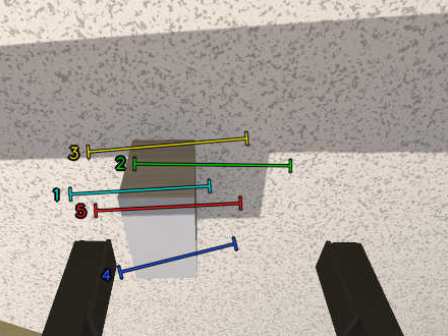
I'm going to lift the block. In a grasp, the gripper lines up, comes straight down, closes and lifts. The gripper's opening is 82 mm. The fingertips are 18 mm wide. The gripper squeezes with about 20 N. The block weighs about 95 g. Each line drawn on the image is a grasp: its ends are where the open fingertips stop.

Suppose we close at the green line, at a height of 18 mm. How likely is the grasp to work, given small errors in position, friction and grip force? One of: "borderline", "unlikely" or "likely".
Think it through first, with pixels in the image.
Open fingertips: (134, 163) and (290, 165)
Way in: a finger hits the block at (125, 197).
Answer: unlikely
